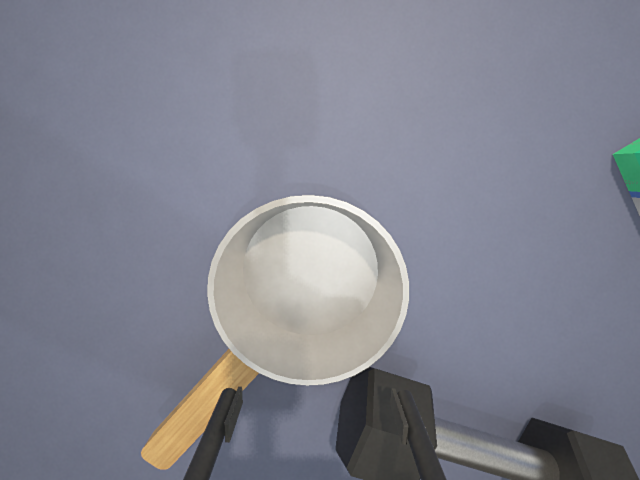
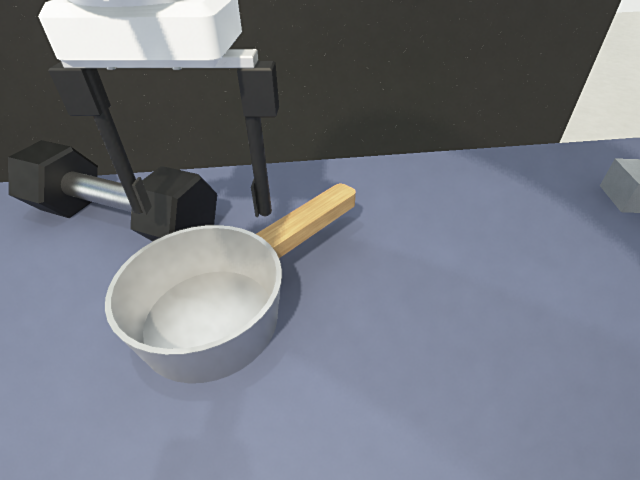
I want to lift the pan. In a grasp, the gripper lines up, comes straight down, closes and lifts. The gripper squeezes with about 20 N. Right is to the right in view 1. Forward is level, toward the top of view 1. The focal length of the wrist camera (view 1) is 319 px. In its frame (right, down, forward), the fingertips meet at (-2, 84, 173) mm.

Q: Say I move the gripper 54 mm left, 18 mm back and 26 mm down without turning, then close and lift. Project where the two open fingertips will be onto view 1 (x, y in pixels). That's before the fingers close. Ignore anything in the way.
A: (168, 390) and (294, 391)

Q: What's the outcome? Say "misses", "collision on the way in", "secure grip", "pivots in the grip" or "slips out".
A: pivots in the grip

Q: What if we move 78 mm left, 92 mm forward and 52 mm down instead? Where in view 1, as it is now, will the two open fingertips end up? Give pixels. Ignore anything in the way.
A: (131, 212) and (257, 214)

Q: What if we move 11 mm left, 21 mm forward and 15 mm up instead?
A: (210, 378) and (377, 380)
